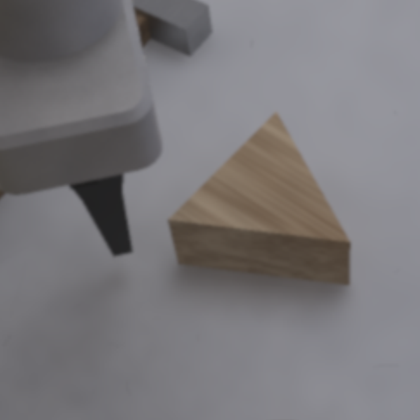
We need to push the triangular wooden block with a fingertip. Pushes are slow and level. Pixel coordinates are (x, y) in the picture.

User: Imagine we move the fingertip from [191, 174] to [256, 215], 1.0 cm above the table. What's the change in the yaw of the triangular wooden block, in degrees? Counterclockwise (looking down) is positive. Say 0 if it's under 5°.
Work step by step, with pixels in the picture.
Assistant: In the picture, it goes mostly right.
The center of mass is at [267, 212]. Projected to the push's height, it's at [268, 222].
The push's line passes through the center of mass.
Pushing right, through the center of mass, slides it with almost no turn.
Answer: 0
